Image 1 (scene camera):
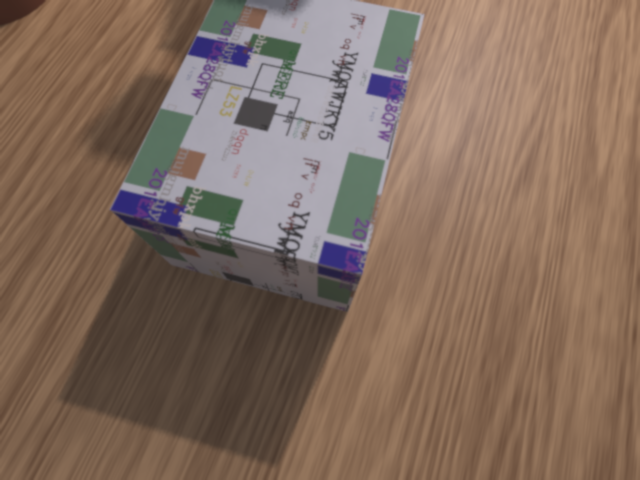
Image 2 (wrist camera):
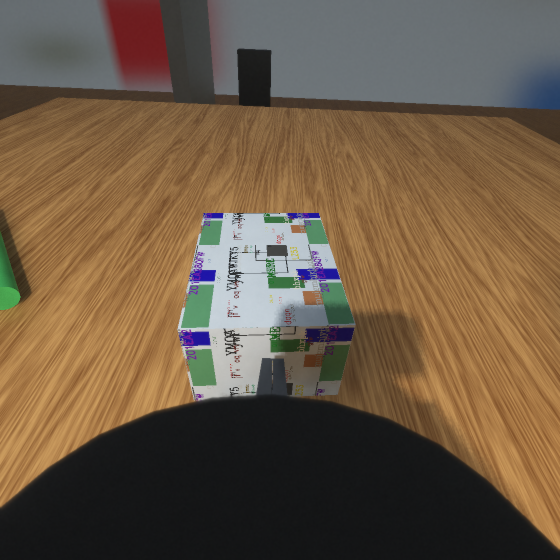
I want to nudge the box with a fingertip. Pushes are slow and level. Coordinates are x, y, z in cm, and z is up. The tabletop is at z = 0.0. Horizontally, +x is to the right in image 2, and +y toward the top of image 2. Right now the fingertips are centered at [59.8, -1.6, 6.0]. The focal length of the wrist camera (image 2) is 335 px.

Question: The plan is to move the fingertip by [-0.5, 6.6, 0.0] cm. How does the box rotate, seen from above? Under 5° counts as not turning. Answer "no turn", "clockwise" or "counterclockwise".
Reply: no turn

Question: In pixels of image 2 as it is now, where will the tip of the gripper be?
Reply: [266, 287]

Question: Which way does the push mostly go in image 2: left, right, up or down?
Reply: up

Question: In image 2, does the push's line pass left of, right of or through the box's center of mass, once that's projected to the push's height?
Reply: Through it
